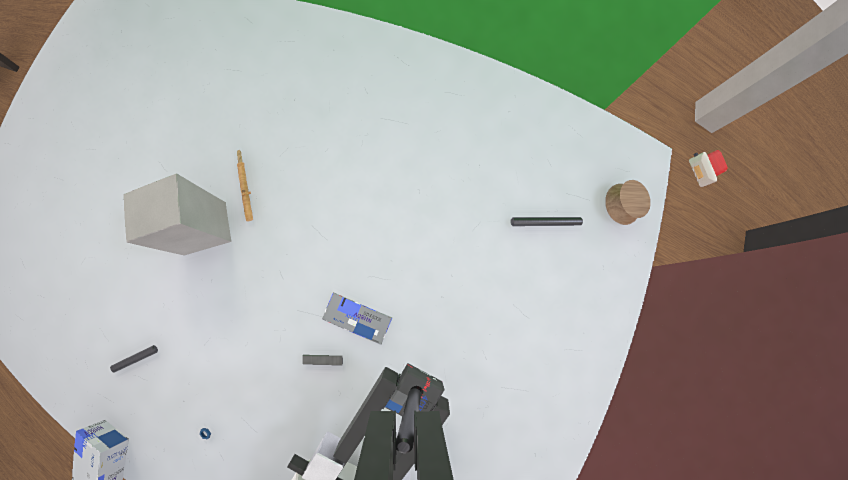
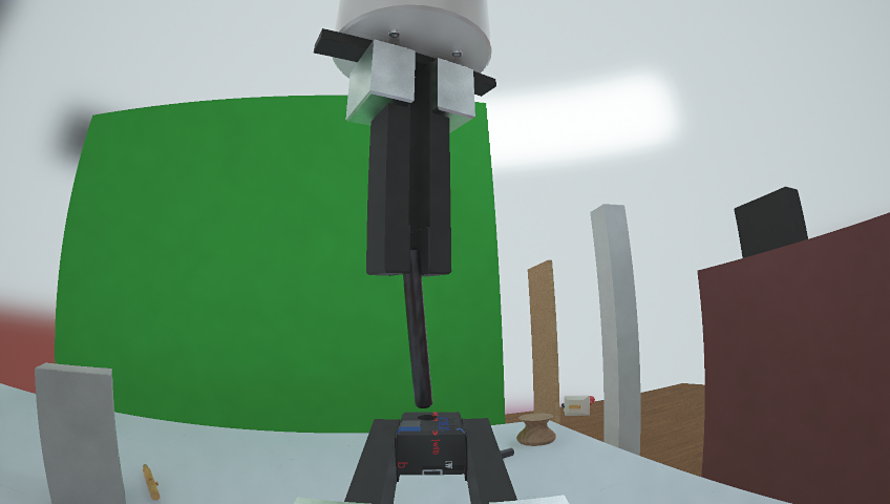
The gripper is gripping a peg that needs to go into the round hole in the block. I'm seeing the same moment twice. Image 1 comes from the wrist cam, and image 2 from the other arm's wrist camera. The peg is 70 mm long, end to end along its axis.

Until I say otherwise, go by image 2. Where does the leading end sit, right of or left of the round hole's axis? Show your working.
Leading end at [424, 406], round hole at [427, 417]
Gap along the axis ≈ 5.1 mm
Pushed straight in, it lands at [424, 417]
Its miss has a component of 2.9 px left
Scale that way ≈ 2.26 px/mm
Offset = 2.9 / 2.26 = 1.3 mm
Answer: Left

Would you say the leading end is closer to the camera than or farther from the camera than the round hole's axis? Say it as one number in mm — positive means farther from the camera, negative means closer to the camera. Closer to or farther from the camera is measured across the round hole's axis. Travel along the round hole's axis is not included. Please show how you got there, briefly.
Image 2: leading end at [424, 406], round hole at [427, 417]
Image 1: leading end at [414, 393], round hole at [416, 392]
Let g be the gap along the axis, d the offset away from image 2's camera, and s the offset to the right in image 2
s ≈ -1.3 mm
In image 2 it looks 4.9 mm out along the axis: 0.95 g + 0.3 d = 4.9
In image 1 it looks 1.0 mm out along the axis: 0.34 g - 0.8 d + 0.5 s = 1.0
Solving: g = 5.1 mm, d = 0.1 mm
Answer: 0.1

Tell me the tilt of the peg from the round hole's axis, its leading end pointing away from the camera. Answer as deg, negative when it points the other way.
3
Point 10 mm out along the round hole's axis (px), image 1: [416, 397]
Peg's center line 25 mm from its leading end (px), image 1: [411, 409]
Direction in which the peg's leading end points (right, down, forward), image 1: [0.05, 0.05, 1.00]
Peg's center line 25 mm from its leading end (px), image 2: [418, 352]
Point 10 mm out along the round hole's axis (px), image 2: [426, 396]
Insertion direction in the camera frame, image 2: [0.01, 0.99, -0.11]
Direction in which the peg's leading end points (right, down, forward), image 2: [0.08, 0.99, -0.07]
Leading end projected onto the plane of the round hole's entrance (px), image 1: [414, 391]
